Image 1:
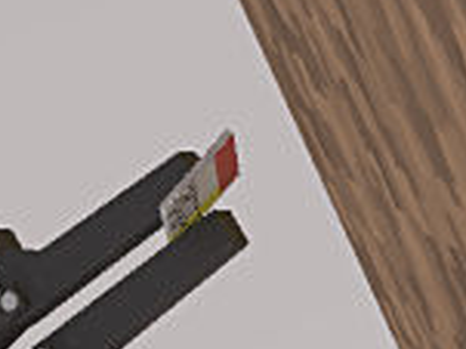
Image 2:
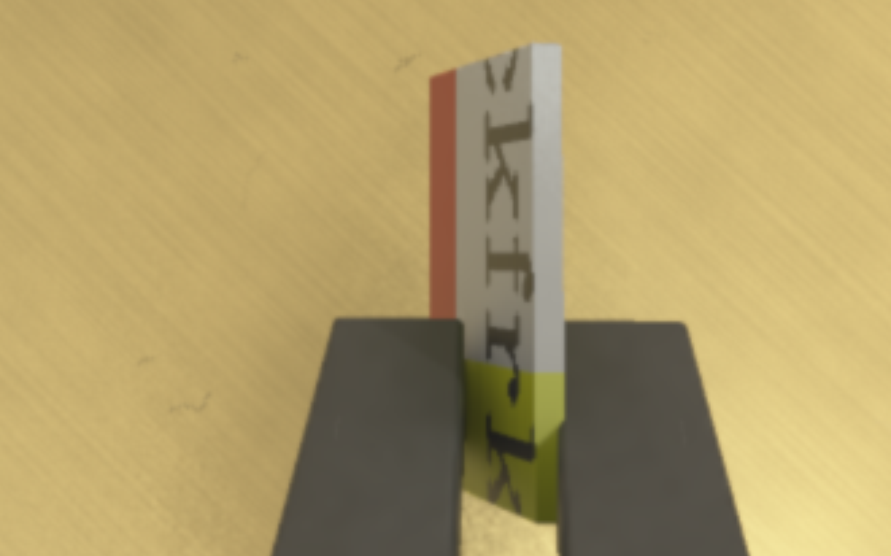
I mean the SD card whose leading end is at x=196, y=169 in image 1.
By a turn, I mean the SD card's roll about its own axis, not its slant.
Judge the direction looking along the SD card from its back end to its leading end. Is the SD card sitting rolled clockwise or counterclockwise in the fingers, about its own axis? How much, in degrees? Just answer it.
clockwise, 20°

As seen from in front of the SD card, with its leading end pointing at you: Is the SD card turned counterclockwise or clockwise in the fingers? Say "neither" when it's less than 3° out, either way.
counterclockwise

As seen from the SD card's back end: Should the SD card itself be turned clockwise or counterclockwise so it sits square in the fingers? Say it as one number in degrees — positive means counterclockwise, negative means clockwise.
+20
